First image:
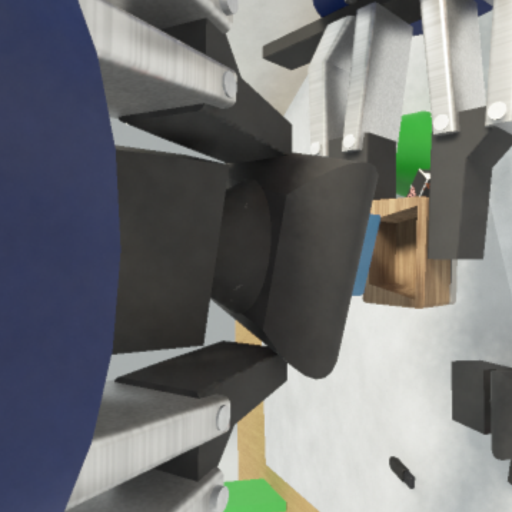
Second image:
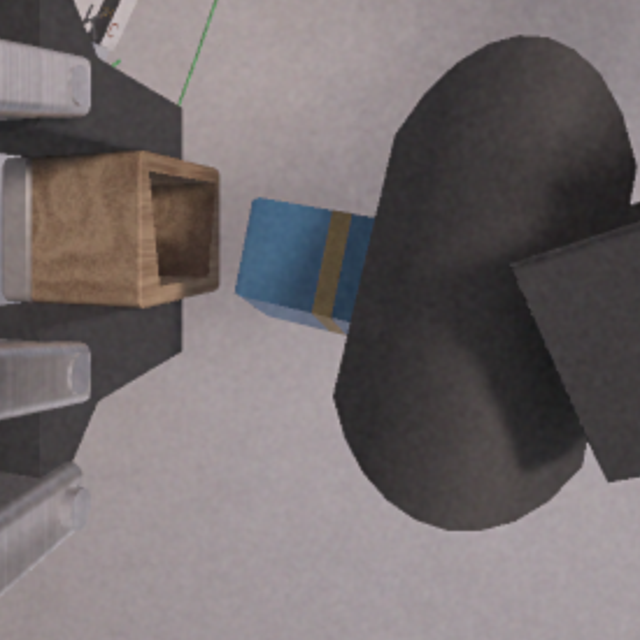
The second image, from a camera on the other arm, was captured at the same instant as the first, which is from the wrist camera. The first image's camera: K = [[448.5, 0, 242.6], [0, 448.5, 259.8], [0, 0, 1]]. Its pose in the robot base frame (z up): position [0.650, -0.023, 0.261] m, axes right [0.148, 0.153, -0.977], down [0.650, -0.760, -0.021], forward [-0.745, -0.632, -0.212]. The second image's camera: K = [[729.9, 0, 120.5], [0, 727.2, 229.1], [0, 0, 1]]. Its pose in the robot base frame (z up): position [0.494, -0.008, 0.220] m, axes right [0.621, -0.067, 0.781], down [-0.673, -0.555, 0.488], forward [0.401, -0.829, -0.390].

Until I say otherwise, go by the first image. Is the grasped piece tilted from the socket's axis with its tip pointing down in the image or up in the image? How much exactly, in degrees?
0°
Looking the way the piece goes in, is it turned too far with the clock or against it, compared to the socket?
With it
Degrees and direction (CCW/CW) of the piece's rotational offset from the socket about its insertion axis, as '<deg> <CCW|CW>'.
15 CW
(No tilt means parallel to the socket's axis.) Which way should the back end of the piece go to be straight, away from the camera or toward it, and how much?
Toward the camera, 11 degrees.
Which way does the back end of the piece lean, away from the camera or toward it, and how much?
Away from the camera, 11 degrees.
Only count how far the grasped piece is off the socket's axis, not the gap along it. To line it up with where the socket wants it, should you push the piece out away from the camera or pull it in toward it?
Pull in
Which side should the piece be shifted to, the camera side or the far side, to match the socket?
The camera side, 5.0 mm.
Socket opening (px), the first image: (391, 252)
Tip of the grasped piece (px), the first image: (357, 250)
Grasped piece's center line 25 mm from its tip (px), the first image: (293, 248)
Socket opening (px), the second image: (186, 229)
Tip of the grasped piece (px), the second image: (259, 262)
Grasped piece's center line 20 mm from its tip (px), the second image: (397, 292)
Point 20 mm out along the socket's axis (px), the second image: (313, 229)
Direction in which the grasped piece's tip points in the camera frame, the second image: [-0.88, -0.19, 0.43]
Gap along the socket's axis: 12.0 mm
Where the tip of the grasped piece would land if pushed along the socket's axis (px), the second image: (185, 261)
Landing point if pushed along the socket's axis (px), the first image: (378, 250)
